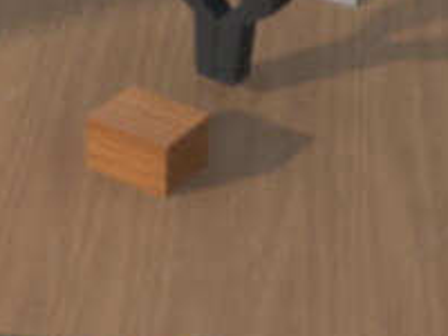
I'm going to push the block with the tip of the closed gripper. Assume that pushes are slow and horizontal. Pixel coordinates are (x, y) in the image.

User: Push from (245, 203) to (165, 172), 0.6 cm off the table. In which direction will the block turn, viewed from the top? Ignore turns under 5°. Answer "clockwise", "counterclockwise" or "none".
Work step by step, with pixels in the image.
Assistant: In the image, it goes mostly left.
The center of mass is at (148, 141). Projected to the push's height, it's at (147, 151).
The push's line passes below the center of mass.
Pushing left, below the center of mass, turns it clockwise.
Answer: clockwise
